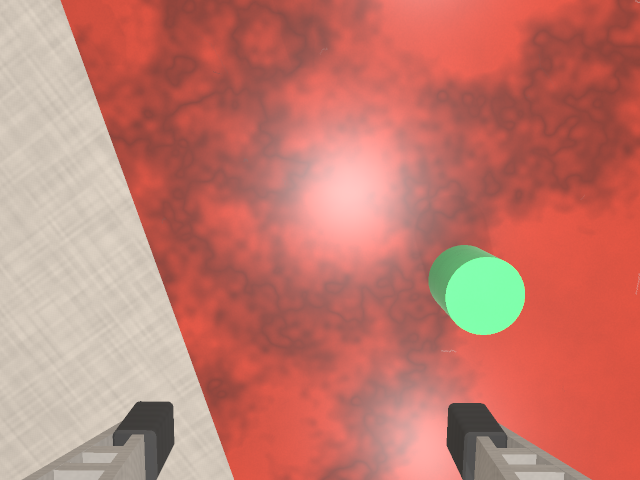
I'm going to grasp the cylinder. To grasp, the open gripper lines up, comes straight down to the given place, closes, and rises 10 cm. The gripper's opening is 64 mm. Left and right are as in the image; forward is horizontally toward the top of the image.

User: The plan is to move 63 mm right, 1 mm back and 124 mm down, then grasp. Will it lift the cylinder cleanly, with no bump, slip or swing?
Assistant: Yes

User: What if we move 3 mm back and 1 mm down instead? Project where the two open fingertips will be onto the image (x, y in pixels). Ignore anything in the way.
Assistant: (176, 432) and (445, 433)
